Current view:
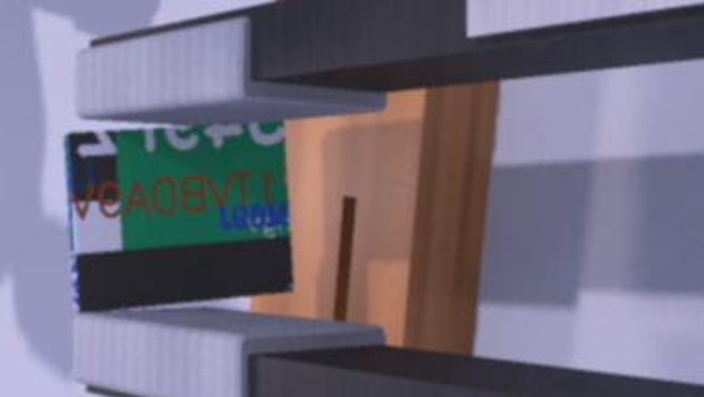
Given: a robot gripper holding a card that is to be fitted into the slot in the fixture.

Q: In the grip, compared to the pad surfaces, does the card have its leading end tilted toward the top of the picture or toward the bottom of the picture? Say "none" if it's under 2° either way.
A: up

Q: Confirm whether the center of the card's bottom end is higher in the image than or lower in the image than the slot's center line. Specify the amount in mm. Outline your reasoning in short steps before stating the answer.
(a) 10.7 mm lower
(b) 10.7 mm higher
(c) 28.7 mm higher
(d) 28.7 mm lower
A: Leading end at (286, 206), slot at (343, 277)
Gap along the axis ≈ 15.2 mm
Pushed straight in, it lands at (364, 204)
Its miss has a component of 71.7 px toward the top of the picture
Scale that way ≈ 6.73 px/mm
Offset = 71.7 / 6.73 = 10.7 mm
So: b

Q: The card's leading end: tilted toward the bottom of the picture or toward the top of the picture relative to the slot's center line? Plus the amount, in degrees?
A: up, 2°

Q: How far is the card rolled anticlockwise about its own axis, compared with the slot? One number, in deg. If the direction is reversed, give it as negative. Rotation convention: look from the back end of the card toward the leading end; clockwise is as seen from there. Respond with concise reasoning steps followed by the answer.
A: Across its leading end, its midline runs from (281, 121) to (291, 291)
Matched to the slot, that would run from (286, 121) to (285, 289)
So it's rolled about 8° anticlockwise
So: 8

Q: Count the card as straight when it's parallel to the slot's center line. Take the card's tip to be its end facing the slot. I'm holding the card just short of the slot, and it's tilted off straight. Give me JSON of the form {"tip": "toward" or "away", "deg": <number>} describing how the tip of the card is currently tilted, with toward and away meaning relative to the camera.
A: {"tip": "toward", "deg": 13}

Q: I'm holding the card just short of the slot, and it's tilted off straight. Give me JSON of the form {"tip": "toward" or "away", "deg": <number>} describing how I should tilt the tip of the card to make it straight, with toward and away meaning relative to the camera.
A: {"tip": "away", "deg": 13}

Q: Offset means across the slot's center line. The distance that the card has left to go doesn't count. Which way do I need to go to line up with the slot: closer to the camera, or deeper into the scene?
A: Deeper into the scene.

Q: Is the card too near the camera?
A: Yes

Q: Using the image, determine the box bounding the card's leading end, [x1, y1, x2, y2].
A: [277, 120, 294, 292]

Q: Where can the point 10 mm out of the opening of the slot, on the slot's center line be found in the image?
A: (292, 280)
